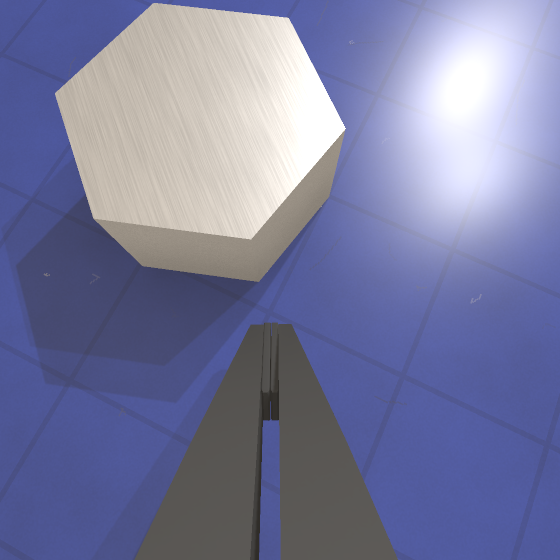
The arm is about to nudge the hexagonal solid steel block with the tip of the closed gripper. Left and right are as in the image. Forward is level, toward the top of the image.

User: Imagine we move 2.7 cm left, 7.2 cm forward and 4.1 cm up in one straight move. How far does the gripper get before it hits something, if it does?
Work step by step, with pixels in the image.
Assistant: Path of the gripper's tip: (271, 335) to (174, 57)
Height above the table: 1.6 cm to 5.7 cm
After 2.4 cm, a finger hits the hexagonal solid steel block at (254, 255).
Answer: About 2.4 cm

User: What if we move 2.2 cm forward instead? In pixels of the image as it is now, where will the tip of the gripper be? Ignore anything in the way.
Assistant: (271, 271)

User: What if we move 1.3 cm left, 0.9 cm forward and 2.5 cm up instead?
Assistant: (223, 290)
